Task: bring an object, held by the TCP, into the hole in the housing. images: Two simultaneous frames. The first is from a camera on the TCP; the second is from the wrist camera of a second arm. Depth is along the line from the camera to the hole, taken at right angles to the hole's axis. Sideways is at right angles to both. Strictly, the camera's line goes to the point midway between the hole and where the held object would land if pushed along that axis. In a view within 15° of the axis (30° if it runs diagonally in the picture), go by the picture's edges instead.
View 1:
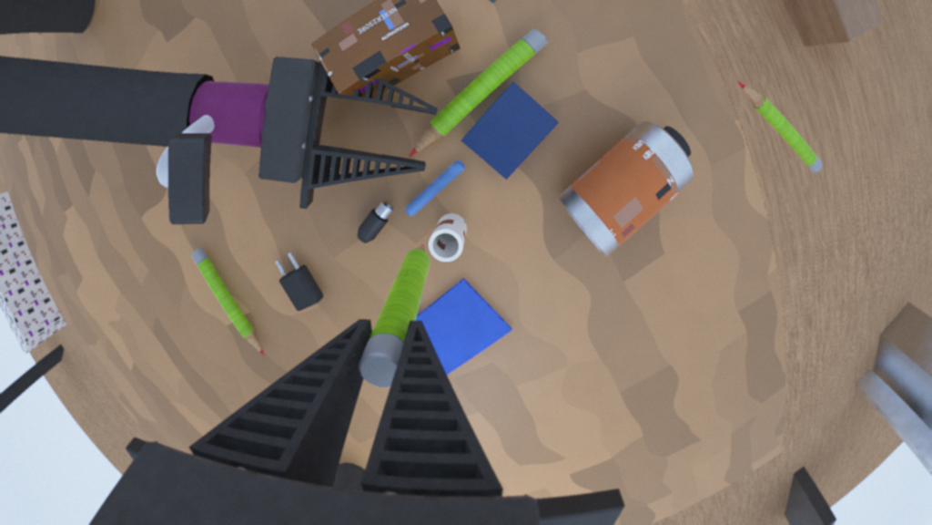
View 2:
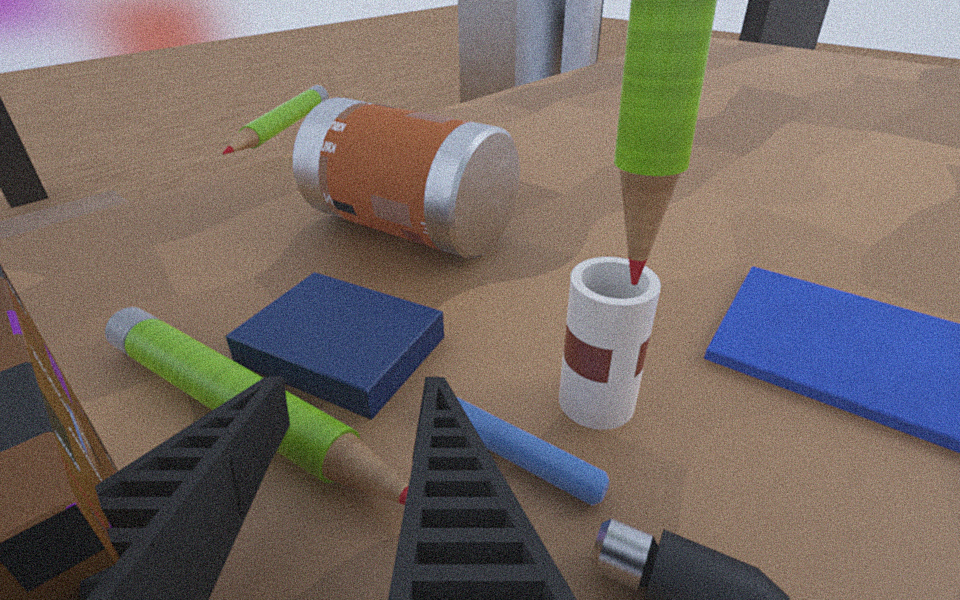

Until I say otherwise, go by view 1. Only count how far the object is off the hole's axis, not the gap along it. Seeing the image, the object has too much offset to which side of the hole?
The left

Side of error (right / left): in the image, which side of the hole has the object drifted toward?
Left

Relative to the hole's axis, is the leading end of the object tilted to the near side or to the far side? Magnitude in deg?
2 deg to the far side

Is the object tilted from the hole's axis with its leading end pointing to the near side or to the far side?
far side

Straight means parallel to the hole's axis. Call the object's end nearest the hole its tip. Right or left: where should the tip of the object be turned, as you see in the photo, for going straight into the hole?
right

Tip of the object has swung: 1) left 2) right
1
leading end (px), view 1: (422, 245)
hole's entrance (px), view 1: (445, 245)
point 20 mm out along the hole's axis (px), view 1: (442, 254)
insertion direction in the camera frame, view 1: [0.06, -0.36, 0.93]
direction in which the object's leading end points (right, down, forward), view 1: [0.00, -0.36, 0.93]
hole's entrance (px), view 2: (615, 279)
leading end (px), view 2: (634, 283)
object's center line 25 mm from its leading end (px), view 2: (646, 193)
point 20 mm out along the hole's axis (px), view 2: (624, 218)
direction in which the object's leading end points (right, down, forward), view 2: [0.03, 0.86, 0.51]
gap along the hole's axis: 9.2 mm
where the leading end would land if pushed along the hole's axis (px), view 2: (629, 311)
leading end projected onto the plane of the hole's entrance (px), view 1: (424, 241)
